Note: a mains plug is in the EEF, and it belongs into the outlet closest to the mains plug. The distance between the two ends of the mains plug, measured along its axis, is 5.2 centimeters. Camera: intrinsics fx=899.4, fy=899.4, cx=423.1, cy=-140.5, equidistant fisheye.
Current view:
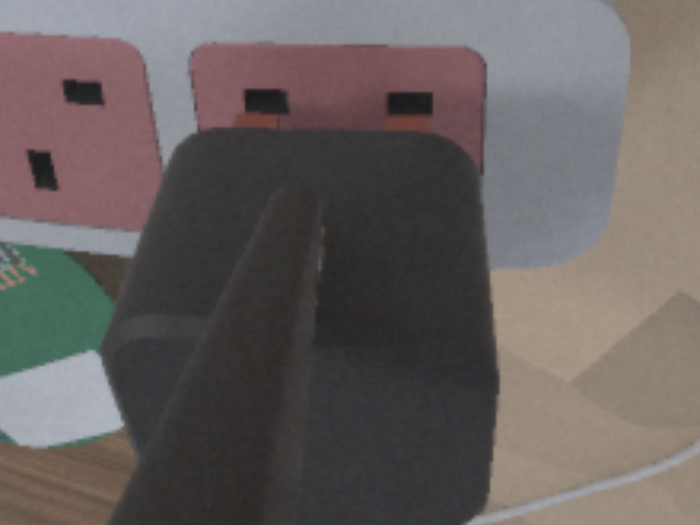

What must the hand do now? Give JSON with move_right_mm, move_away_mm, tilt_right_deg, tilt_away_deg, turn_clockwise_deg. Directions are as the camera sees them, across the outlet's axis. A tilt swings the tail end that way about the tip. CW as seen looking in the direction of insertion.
{"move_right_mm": 0.1, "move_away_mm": 0.1, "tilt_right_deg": 0, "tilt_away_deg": 0, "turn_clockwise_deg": 0}

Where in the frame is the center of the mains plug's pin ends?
[336, 174]

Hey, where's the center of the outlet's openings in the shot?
[340, 152]

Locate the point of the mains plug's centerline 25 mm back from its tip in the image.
[322, 290]

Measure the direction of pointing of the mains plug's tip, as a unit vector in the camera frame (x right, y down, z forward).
[-0.01, -0.31, 0.95]

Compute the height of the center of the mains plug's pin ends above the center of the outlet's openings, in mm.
5.8

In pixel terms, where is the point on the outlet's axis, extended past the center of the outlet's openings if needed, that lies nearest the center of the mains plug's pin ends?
[337, 175]

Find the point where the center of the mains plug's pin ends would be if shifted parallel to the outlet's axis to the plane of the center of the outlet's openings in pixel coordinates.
[339, 152]

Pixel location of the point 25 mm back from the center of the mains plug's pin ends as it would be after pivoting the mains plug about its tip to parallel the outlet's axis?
[321, 289]
